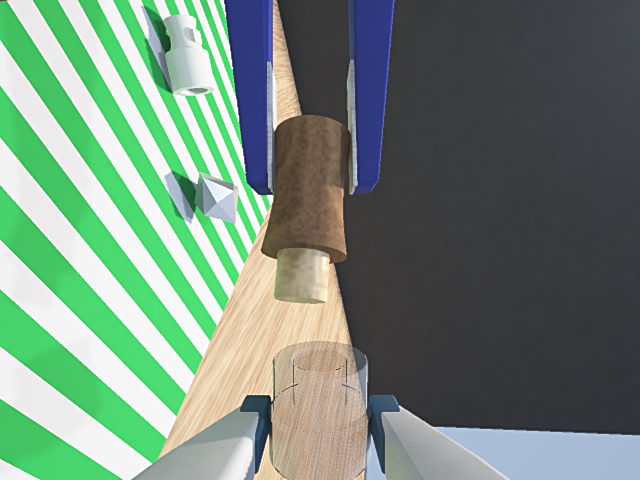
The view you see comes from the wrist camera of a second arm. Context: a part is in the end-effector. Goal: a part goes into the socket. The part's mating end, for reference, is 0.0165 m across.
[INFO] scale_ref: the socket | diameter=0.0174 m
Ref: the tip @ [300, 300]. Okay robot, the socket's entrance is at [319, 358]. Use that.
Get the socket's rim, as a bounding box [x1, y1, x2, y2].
[293, 347, 346, 370]
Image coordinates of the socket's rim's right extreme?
[346, 357]
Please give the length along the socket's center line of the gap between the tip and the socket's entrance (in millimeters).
20.0
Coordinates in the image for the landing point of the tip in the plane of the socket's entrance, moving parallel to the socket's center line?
[300, 362]
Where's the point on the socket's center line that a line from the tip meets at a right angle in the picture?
[319, 297]
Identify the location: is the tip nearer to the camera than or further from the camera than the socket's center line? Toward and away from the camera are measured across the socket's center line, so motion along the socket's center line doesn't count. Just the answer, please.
nearer
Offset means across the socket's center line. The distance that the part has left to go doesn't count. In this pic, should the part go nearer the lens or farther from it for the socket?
Farther
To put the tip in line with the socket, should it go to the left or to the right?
right
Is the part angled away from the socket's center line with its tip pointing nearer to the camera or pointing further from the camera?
nearer
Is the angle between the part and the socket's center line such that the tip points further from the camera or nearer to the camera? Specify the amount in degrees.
22° nearer
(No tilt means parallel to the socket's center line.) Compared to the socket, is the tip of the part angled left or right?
Left.
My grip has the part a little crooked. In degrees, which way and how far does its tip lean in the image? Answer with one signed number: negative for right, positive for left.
4°
